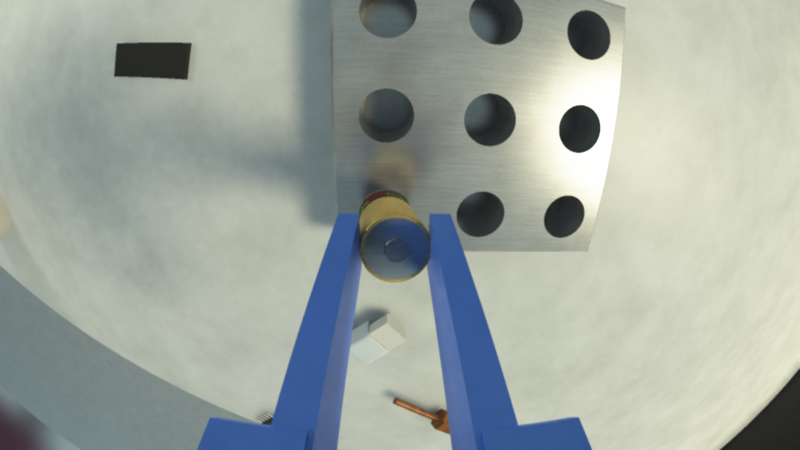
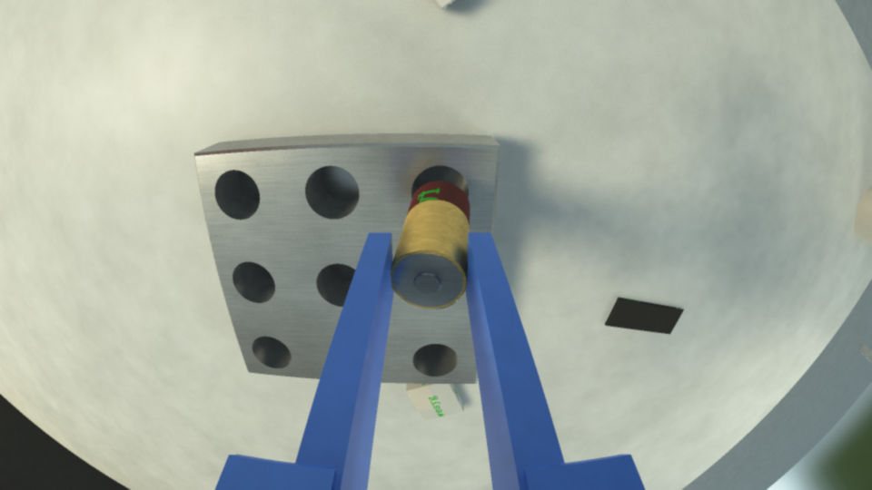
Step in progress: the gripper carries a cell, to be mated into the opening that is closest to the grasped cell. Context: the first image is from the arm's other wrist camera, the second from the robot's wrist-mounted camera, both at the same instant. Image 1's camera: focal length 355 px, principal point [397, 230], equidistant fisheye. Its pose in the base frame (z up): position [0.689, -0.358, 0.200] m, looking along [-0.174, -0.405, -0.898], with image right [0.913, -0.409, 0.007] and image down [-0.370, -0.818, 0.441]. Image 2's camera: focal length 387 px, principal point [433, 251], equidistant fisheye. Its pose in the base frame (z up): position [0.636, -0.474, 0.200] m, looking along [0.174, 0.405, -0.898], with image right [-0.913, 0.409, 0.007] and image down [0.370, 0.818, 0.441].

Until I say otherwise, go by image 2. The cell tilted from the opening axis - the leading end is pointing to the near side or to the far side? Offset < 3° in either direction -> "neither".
near side

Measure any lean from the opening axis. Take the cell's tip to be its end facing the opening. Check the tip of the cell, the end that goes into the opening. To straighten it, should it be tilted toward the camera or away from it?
Away from it

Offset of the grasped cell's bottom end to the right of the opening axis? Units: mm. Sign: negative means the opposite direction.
-0.3

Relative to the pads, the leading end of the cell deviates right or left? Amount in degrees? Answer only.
6° right

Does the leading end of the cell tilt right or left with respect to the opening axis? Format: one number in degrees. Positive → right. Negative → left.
7

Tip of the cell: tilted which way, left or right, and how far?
7° to the right

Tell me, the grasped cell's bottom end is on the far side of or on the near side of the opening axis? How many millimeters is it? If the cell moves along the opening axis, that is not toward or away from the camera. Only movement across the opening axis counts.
2.9 mm to the far side

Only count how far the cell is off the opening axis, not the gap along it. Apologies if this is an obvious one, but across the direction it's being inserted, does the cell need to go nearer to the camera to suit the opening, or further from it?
nearer
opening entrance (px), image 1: [385, 213]
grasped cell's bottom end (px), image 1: [385, 216]
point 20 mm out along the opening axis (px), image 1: [384, 230]
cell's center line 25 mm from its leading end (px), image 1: [389, 230]
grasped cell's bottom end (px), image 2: [440, 207]
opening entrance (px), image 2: [440, 193]
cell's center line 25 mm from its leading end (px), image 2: [434, 239]
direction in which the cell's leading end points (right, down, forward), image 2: [0.10, -0.59, 0.80]
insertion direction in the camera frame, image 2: [-0.01, -0.44, 0.90]
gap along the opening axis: 10.8 mm
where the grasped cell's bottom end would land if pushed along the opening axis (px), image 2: [439, 199]
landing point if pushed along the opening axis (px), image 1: [385, 207]

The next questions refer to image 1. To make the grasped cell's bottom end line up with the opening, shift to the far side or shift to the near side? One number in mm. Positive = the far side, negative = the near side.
3.0

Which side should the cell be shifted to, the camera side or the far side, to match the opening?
The far side, 3.0 mm.
